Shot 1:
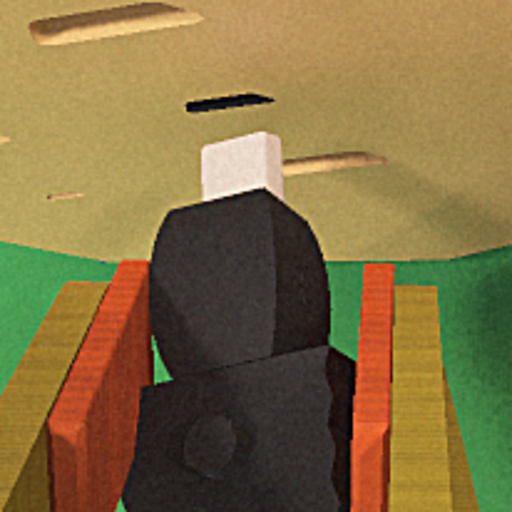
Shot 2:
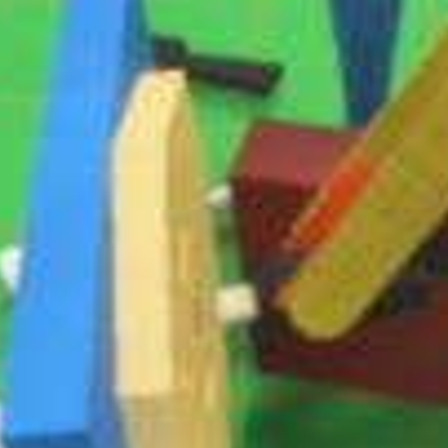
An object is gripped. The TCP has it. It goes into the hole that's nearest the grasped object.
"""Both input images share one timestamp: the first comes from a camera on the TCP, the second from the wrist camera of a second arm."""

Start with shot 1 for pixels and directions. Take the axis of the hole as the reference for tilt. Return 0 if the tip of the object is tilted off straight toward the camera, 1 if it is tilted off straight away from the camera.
1
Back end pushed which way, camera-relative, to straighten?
Away from the camera.
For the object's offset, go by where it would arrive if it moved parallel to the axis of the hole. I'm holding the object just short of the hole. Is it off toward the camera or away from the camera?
It's off toward the camera.
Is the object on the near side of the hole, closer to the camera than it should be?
Yes
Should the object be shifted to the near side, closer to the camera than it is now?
No
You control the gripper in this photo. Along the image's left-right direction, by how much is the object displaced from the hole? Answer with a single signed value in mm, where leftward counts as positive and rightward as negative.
-1.0 mm
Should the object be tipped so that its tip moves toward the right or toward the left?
Its tip should move toward the right.
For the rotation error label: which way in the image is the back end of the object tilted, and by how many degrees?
Right, 4°
